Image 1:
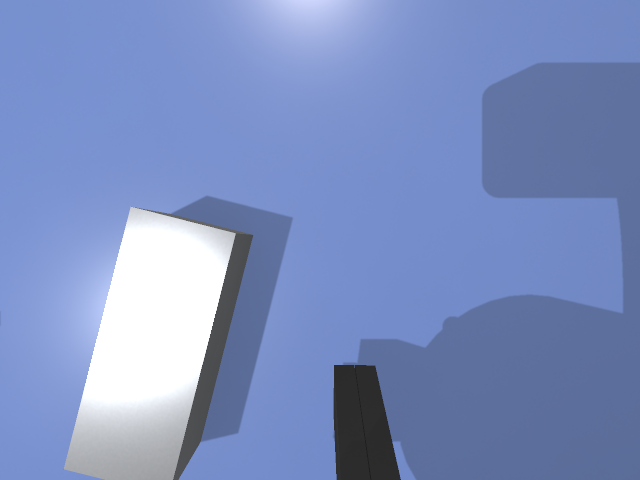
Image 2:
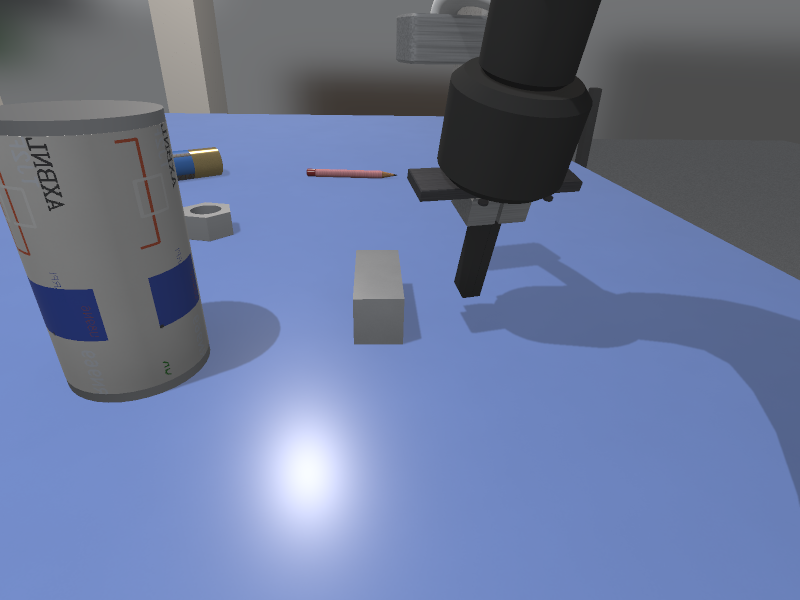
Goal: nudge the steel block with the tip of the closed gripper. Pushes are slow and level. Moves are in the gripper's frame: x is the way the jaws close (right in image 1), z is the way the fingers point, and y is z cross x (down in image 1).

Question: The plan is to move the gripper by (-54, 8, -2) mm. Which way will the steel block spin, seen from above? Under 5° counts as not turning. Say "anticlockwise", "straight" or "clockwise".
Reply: clockwise

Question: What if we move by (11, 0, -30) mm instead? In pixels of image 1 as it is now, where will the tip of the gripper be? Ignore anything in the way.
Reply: (413, 470)
